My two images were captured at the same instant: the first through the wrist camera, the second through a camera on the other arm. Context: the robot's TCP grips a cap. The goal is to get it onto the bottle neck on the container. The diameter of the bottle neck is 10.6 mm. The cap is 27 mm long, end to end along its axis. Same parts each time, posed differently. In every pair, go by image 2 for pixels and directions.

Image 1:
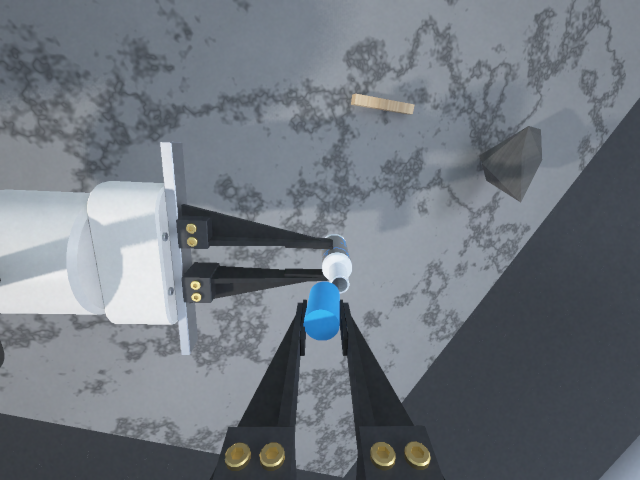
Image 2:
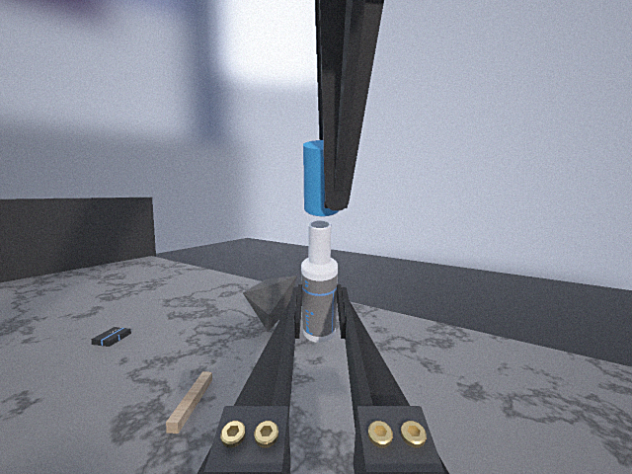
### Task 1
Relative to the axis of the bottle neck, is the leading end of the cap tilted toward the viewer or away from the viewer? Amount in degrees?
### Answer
away, 4 degrees

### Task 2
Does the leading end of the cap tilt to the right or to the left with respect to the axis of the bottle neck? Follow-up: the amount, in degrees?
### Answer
0 degrees

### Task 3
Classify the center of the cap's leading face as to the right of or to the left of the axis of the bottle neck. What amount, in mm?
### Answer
right, 0.9 mm
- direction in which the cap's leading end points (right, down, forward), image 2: [-0.01, 0.87, 0.50]

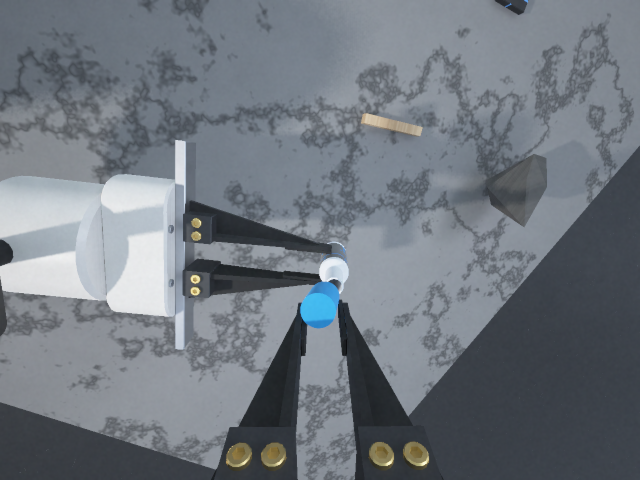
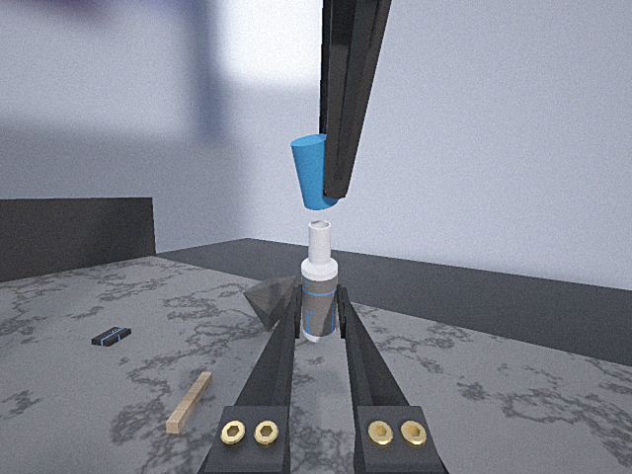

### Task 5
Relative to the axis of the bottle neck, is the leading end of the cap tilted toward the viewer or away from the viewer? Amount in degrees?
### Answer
away, 6 degrees

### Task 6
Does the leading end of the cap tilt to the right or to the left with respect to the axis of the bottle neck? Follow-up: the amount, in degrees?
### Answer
right, 10 degrees

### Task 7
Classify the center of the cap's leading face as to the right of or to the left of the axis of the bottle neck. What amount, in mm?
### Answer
right, 0.7 mm
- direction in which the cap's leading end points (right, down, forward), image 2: [0.18, 0.84, 0.52]
